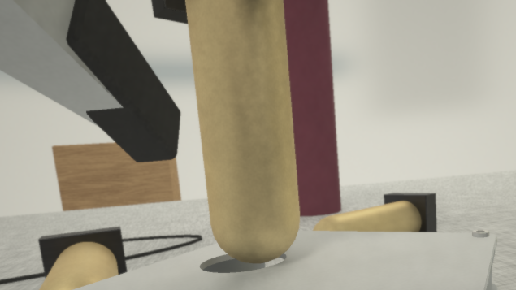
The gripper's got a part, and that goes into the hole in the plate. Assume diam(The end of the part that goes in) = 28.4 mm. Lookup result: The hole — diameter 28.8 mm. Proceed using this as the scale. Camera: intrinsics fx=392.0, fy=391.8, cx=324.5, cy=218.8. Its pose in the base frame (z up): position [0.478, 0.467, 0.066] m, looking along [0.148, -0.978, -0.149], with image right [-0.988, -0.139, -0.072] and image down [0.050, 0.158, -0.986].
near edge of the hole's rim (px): (244, 271)
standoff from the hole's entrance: 0.2 mm
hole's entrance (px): (243, 260)
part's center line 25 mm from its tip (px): (252, 185)
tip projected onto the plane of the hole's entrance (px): (260, 261)
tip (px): (260, 261)
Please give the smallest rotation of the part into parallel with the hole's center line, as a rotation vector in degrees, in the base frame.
[0, 0, 0]
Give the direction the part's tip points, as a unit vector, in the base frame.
[0.00, 0.00, -1.00]
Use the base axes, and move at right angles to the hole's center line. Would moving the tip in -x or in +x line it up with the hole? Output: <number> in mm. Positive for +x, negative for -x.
6.5
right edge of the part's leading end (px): (268, 260)
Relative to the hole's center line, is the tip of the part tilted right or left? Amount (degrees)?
0 degrees
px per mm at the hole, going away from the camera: 0.7
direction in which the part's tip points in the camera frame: [0.07, 0.99, 0.15]
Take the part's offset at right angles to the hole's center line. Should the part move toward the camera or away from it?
away
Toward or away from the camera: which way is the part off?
Toward the camera
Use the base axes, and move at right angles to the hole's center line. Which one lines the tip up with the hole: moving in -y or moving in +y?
-y
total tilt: 0 degrees
